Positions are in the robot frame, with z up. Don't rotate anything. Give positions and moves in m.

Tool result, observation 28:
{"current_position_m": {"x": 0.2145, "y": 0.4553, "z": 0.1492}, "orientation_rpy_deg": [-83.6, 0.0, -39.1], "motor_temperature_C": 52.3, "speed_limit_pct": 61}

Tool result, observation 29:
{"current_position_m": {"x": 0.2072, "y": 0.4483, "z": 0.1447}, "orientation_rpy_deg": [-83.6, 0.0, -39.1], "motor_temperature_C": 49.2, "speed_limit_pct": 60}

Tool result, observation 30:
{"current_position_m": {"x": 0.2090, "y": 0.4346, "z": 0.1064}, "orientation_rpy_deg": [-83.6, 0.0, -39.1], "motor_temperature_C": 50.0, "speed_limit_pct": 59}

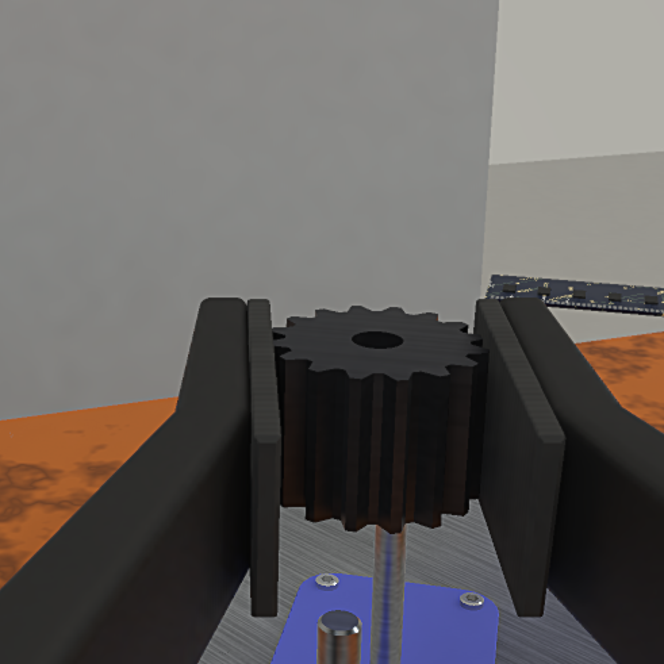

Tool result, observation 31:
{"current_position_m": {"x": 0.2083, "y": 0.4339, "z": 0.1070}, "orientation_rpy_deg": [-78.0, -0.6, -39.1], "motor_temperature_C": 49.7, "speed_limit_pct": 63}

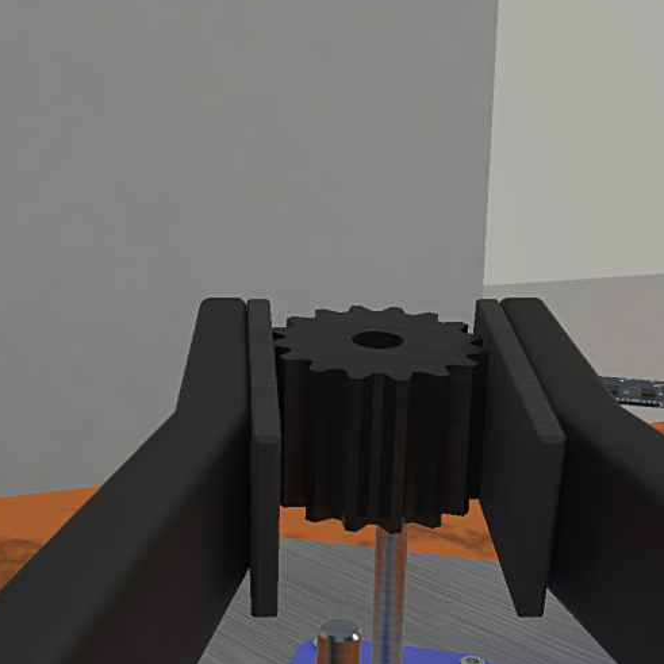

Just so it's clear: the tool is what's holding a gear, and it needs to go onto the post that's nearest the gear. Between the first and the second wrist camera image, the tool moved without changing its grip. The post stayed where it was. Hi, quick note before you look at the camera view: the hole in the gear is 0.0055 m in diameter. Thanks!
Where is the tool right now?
{"x": 0.2083, "y": 0.4339, "z": 0.1070}

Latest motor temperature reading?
49.7 C
